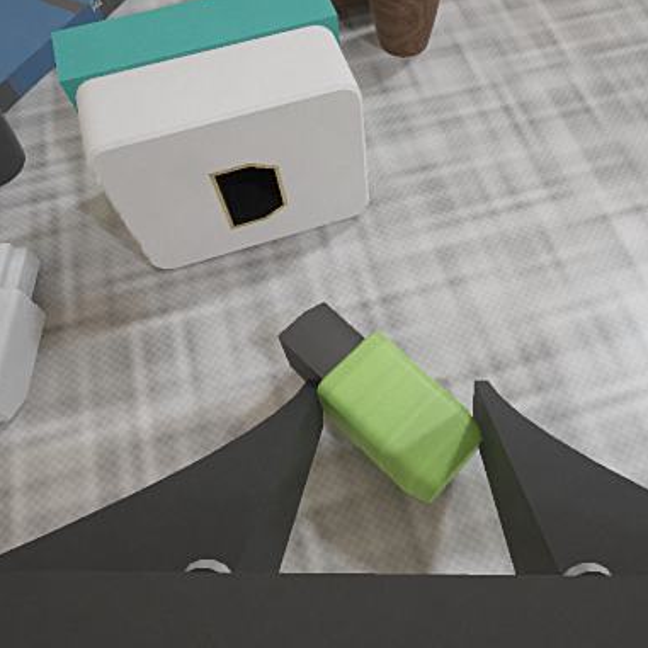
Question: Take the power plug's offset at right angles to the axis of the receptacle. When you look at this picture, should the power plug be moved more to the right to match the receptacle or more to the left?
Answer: left
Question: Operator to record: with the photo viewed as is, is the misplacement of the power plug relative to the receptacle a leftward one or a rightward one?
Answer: Rightward
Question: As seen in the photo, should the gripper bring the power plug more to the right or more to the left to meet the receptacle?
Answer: It should bring it more to the left.
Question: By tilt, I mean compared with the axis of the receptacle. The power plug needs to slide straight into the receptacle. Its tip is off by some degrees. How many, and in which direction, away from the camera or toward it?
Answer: 3.7 degrees, toward the camera.
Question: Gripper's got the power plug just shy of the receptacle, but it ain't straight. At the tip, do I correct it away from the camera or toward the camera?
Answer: Away
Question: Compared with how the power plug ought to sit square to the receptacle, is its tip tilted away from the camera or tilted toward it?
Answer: Toward it
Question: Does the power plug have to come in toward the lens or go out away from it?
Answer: in
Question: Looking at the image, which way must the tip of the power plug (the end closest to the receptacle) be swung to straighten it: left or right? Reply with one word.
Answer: right
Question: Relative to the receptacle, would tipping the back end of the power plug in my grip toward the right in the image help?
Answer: No
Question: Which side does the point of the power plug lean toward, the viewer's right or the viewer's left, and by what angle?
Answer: The viewer's left, 26.6°
